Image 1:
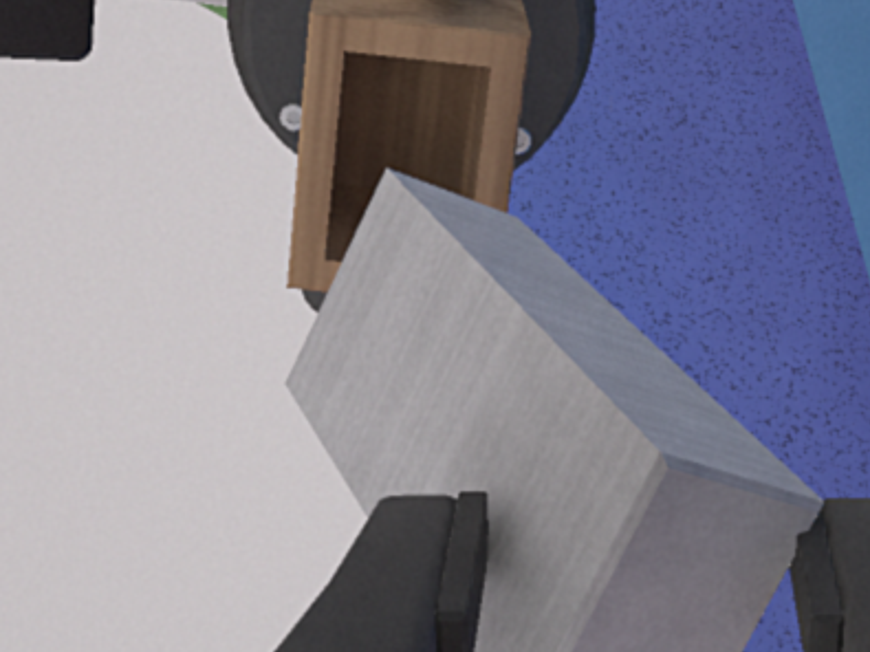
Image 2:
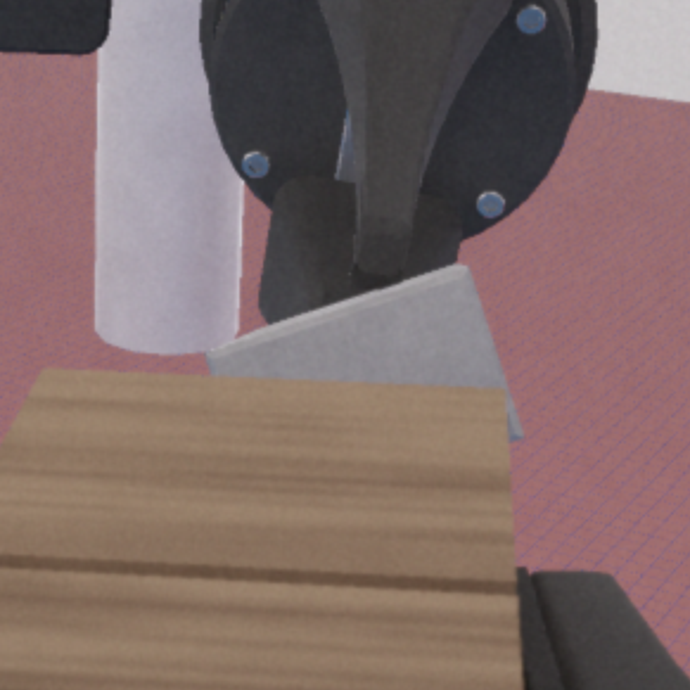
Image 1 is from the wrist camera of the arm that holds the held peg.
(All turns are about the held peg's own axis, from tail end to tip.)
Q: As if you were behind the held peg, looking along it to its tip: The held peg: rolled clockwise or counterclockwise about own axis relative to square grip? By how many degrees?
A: clockwise, 30°
